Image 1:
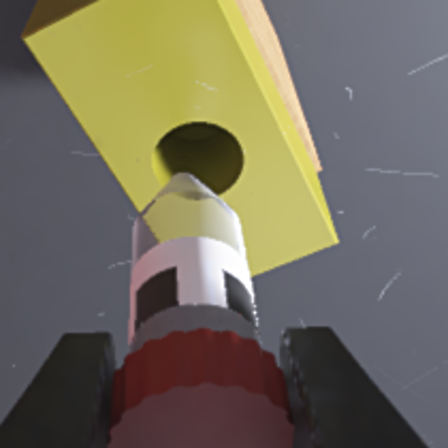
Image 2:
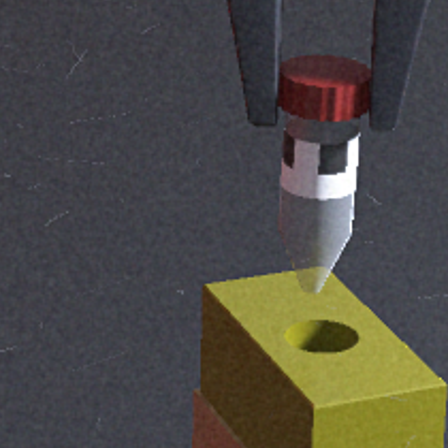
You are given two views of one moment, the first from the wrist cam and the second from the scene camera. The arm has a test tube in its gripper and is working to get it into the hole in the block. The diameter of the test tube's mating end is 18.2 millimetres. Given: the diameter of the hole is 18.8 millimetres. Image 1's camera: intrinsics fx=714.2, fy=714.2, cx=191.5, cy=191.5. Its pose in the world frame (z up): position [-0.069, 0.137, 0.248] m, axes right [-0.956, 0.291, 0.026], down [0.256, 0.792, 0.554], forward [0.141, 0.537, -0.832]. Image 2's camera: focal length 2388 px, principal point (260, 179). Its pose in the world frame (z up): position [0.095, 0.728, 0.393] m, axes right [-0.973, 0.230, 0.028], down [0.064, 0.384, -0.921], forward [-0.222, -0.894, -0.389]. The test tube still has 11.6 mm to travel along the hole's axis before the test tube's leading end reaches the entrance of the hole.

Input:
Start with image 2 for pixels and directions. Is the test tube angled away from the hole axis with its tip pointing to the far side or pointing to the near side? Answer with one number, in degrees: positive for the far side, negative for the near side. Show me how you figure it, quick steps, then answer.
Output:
Tip at (310, 289)
50 mm back along its center line: (323, 103)
If it were straight, that would be at (318, 103)
The difference has a component of 0.2 px to the near side
At about 1.48 px/mm, that's 0.2 / 1.48 = 0.1 mm
Its rear end leans asin(0.1 / 50) = 0° that way
Answer: 0

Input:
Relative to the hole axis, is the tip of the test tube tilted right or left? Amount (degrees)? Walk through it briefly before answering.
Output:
Tip at (310, 289)
50 mm back along its center line: (323, 103)
If it were straight, that would be at (318, 103)
The difference has a component of 5.1 px right
At about 4.13 px/mm, that's 5.1 / 4.13 = 1.2 mm
Its rear end leans asin(1.2 / 50) = 1° that way, so its tip points left
Answer: left, 1 degree

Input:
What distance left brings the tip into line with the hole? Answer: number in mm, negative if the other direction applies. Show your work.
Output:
Tip at (310, 289), hole at (321, 336)
Gap along the axis ≈ 11.6 mm
Pushed straight in, it lands at (309, 331)
Its miss has a component of 13.0 px left
Scale that way ≈ 3.97 px/mm
Offset = 13.0 / 3.97 = 3.3 mm
Answer: -3.3

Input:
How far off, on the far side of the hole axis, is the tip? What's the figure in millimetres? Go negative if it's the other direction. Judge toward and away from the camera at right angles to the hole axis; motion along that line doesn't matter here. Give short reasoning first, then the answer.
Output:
Image 2: tip at (310, 289), hole at (321, 336)
Image 1: tip at (182, 182), hole at (198, 162)
Let g be the gap along the axis, d the offset away from image 2's camera, and s the offset to the right in image 2
s ≈ -3.3 mm
In image 2 it looks 11.6 mm out along the axis: 0.89 g + 0.45 d = 11.6
In image 1 it looks 3.6 mm out along the axis: 0.52 g - 0.85 d + 0.03 s = 3.6
Solving: g = 11.6 mm, d = 2.8 mm
Answer: 2.8
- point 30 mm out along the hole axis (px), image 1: (204, 254)
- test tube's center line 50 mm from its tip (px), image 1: (198, 392)
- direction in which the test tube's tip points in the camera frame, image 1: [-0.05, -0.56, 0.83]
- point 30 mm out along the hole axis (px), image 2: (326, 227)
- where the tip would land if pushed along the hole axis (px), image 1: (181, 151)

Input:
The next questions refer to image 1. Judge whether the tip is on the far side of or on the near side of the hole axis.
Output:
near side

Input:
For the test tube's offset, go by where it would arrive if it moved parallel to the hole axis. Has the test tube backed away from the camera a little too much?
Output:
No
